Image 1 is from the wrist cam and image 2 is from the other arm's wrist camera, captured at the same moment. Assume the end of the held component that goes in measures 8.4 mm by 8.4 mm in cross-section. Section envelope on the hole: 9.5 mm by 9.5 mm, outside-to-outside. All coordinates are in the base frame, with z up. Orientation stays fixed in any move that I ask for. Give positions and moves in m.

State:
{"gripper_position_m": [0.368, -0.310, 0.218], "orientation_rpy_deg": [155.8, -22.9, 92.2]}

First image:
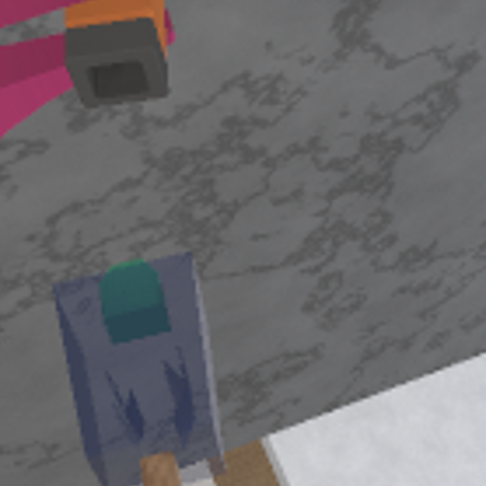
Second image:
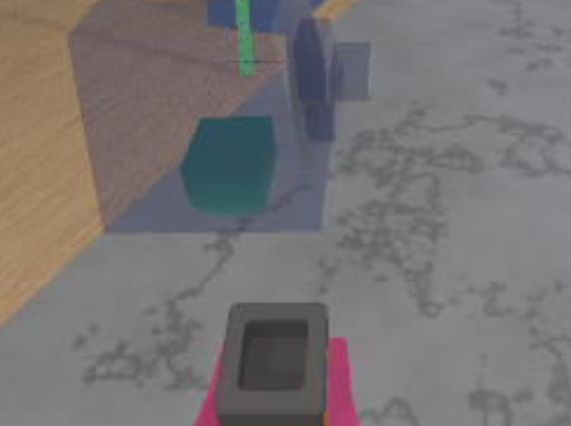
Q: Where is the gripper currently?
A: [0.368, -0.310, 0.218]
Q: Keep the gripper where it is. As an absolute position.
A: [0.368, -0.310, 0.218]
